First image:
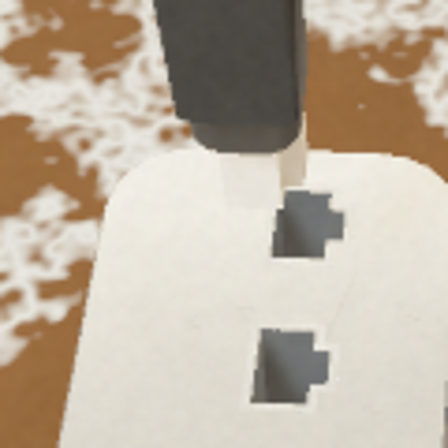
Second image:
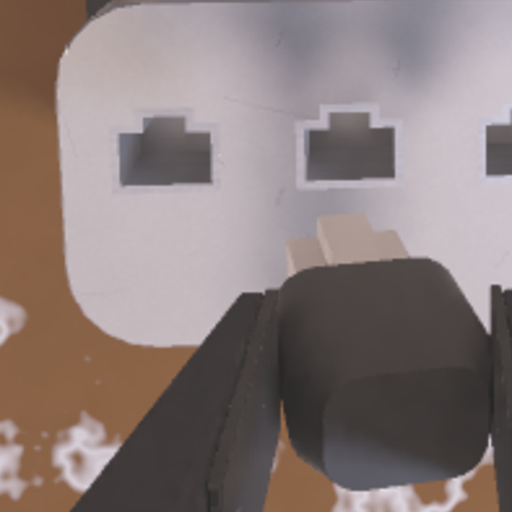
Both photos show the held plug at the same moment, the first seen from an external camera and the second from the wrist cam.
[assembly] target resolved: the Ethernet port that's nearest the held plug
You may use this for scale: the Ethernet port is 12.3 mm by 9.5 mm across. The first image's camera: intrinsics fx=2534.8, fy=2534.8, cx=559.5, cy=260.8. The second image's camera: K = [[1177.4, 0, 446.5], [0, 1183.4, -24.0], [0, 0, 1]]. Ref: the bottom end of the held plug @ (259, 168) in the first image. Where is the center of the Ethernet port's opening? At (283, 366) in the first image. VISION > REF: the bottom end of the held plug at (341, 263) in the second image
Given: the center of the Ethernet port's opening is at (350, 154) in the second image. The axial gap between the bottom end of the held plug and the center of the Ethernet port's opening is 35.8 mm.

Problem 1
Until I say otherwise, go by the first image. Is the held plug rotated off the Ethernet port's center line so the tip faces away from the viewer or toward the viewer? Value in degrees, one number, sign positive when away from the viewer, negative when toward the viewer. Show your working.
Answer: If it were straight, the held plug would be seen about 44° from end-on
It's seen about 35° from end-on
Its tail end leans 44 - 35 = 9° toward the viewer, so its tip points away from the viewer
So: 9

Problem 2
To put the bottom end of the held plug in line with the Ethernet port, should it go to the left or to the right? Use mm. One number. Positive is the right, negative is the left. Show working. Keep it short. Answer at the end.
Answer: Tip at (259, 168), Ethernet port at (283, 366)
Gap along the axis ≈ 35.8 mm
Pushed straight in, it lands at (277, 361)
Its miss has a component of 5.5 px to the left
Scale that way ≈ 7.84 px/mm
Offset = 5.5 / 7.84 = 0.7 mm
So: 0.7
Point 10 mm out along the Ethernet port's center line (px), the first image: (279, 315)
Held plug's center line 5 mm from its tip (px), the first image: (256, 144)
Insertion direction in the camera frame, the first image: [-0.02, 0.67, 0.75]
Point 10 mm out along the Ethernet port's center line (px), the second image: (349, 177)
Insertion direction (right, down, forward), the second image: [-0.08, -0.15, 0.99]
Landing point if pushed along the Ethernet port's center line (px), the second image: (344, 160)

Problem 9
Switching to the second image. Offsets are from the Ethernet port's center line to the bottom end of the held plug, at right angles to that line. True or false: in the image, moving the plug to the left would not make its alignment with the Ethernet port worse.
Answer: False
